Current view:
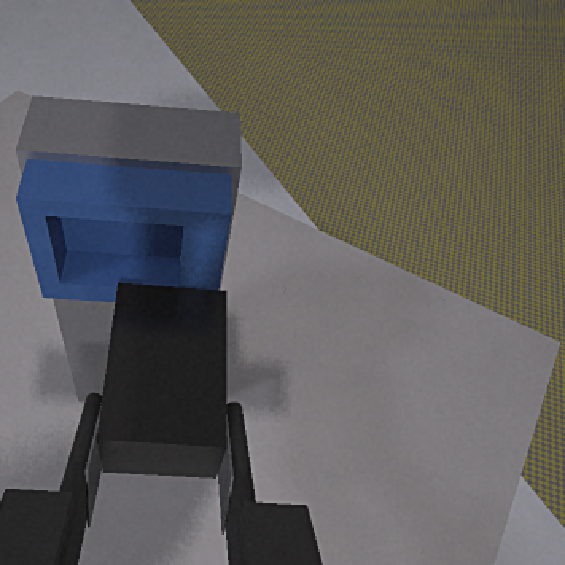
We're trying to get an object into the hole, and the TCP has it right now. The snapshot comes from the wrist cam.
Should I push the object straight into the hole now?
Not yet. Move the object 20.2 mm left and 20.9 mm to the near side. Then push it straight in.
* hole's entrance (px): (117,256)
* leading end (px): (170,310)
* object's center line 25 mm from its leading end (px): (167,368)
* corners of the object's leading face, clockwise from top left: (117,282), (226,290), (217,334), (120,328)
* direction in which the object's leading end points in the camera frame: [0.03, -0.86, 0.50]
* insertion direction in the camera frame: [0.03, -0.86, 0.50]
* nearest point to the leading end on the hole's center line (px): (116,264)
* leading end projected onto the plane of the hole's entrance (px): (171,303)
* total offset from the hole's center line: 29.1 mm
